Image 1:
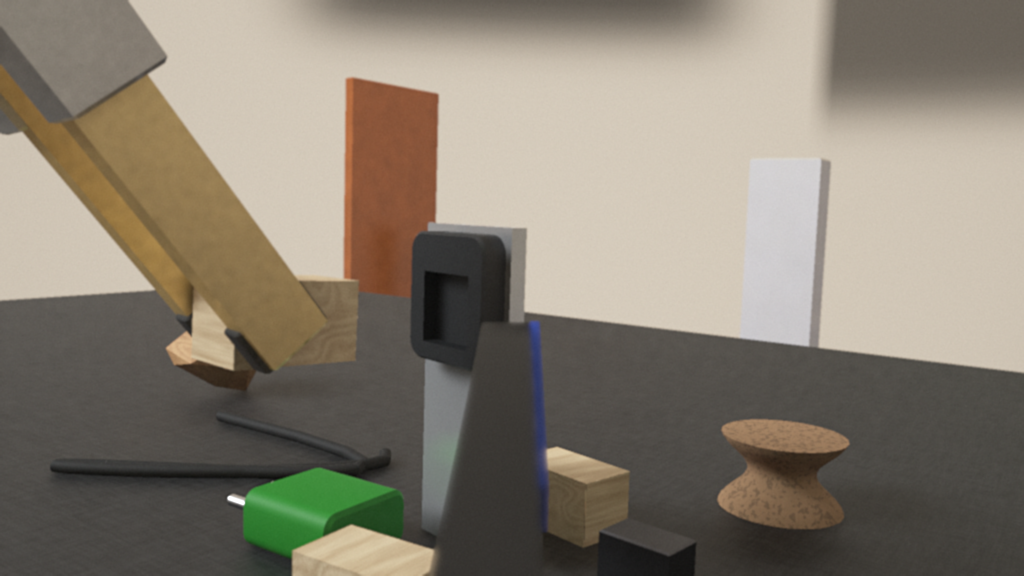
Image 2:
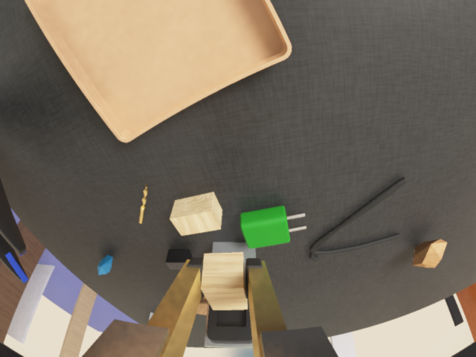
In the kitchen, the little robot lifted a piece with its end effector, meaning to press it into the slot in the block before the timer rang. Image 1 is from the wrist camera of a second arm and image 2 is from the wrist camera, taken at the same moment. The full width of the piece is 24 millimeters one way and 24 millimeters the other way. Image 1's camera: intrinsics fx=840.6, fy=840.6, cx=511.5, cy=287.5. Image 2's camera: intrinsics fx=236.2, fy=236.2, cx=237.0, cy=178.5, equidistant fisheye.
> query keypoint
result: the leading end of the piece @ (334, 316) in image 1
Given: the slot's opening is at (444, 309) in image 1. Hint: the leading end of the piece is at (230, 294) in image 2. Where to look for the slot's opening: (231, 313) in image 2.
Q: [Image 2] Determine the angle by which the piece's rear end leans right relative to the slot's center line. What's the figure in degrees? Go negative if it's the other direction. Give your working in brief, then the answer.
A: Tip at (230, 294)
30 mm back along its center line: (224, 277)
If it were straight, that would be at (229, 275)
The difference has a component of 4.6 px left
At about 1.63 px/mm, that's 4.6 / 1.63 = 2.8 mm
Its rear end leans asin(2.8 / 30) = 5° that way, so its tip points right
So: -5
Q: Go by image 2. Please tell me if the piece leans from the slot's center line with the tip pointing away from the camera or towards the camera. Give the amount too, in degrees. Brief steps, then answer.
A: If it were straight, the piece would be seen about 24° from end-on
It's seen about 23° from end-on
Its rear end leans 24 - 23 = 1° towards the camera, so its tip points away from the camera
So: away, 1°
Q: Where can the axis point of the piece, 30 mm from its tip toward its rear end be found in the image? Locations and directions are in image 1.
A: (244, 319)
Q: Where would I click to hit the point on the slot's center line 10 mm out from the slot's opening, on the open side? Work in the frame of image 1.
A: (420, 311)
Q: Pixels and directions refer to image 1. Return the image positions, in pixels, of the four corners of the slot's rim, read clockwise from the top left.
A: (424, 270), (468, 276), (466, 351), (422, 340)
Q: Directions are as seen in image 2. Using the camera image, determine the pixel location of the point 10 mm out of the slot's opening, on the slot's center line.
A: (231, 309)
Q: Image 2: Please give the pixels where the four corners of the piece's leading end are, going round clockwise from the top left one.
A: (214, 280), (246, 279), (247, 309), (213, 310)
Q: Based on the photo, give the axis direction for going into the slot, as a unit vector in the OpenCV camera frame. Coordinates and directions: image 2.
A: [0.00, 0.79, 0.61]
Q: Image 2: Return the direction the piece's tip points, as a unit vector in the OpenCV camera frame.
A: [0.09, 0.76, 0.64]
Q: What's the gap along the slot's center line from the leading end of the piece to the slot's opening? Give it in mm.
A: 42.5 mm
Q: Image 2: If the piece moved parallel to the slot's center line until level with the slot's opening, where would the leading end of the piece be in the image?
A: (231, 313)
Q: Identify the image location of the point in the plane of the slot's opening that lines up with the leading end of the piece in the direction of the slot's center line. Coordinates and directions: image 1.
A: (444, 308)
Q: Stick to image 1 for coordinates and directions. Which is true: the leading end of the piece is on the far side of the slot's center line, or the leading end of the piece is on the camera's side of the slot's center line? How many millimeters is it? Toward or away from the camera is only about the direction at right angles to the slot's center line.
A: 0.0 mm
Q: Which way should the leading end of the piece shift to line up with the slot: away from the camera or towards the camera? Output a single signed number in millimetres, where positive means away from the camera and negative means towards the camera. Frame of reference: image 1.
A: 0.0
